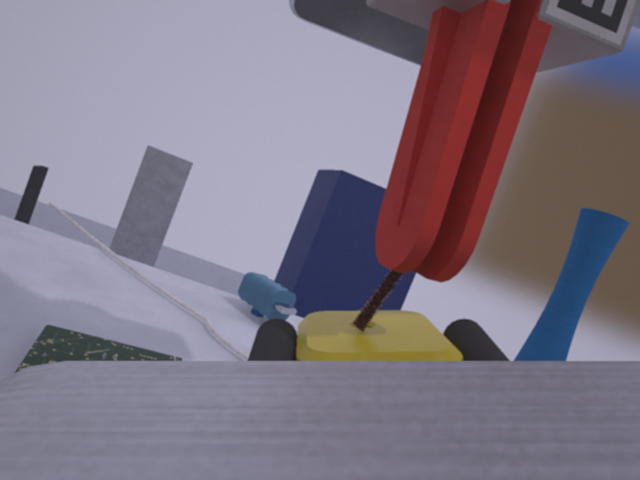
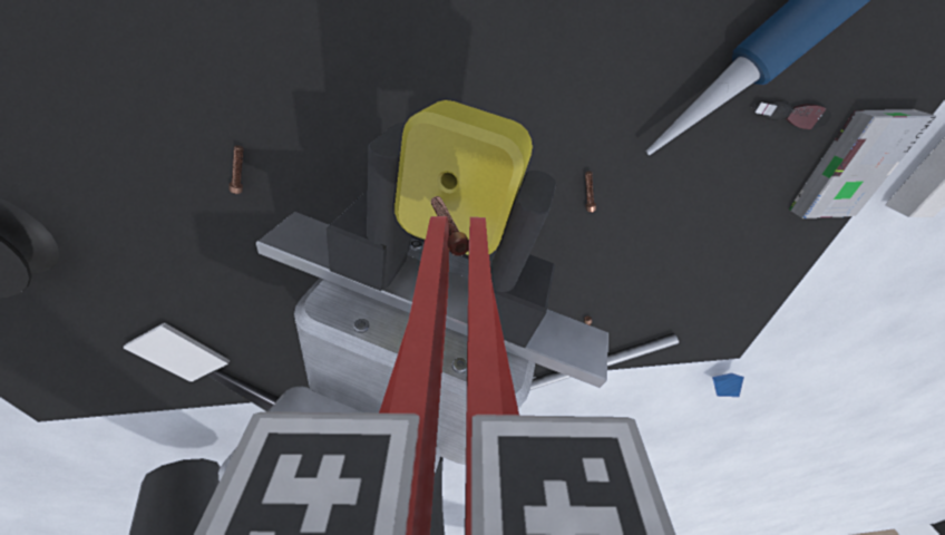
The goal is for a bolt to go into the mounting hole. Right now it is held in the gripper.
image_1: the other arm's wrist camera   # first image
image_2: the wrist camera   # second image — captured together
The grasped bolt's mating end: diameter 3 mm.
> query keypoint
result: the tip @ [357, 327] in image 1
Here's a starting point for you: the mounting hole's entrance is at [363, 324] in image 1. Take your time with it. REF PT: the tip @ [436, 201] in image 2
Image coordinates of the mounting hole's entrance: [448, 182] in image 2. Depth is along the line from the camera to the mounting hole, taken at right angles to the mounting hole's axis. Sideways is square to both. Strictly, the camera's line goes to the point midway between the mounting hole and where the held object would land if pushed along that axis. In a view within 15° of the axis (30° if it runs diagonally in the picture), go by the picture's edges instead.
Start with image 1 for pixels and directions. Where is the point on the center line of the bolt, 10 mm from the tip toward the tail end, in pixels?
[387, 285]

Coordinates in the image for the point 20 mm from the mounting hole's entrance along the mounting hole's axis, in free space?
[363, 226]

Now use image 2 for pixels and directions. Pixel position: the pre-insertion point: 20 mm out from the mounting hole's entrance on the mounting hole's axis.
[415, 219]

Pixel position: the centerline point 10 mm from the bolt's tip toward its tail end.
[447, 223]

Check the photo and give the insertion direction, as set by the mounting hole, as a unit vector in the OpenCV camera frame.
[0.26, -0.55, 0.79]

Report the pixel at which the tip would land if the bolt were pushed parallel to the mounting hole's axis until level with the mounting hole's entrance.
[437, 199]

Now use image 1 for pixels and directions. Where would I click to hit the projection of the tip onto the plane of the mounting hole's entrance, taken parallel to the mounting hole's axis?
[357, 332]

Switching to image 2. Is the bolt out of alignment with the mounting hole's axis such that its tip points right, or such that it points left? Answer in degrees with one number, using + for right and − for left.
-31

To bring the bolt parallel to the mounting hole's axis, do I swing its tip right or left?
Right

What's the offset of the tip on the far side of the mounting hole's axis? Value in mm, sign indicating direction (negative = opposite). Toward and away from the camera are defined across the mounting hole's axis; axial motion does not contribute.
5.7

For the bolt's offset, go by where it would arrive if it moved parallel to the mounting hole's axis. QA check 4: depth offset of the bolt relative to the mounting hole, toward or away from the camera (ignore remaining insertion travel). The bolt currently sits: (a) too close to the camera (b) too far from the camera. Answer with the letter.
b

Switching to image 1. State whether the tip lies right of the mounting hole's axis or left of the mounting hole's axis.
Left
